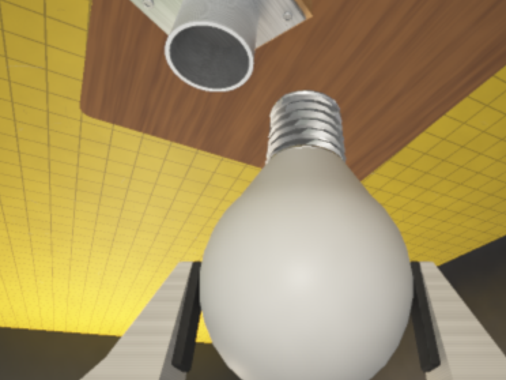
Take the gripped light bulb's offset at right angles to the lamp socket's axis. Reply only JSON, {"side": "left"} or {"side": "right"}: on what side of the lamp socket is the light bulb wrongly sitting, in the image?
{"side": "right"}

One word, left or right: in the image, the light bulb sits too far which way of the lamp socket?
right

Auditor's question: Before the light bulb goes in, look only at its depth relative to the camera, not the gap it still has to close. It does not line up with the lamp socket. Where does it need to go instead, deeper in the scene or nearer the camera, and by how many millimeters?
Nearer the camera, 12.2 mm

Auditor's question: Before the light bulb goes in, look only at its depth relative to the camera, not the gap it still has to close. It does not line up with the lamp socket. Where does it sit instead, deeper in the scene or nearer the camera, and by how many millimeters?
Deeper in the scene, 12.2 mm

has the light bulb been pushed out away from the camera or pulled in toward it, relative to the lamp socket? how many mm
pushed out away from the camera, 12.2 mm
